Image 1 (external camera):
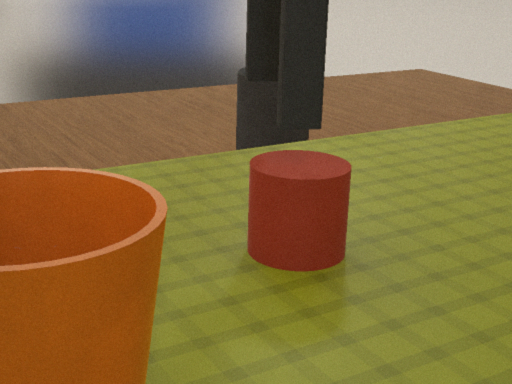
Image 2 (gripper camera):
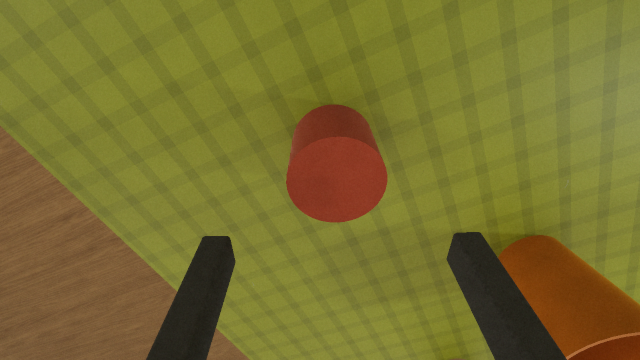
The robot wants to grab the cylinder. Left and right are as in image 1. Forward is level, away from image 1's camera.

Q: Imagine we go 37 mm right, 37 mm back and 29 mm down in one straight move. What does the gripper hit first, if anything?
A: Nothing
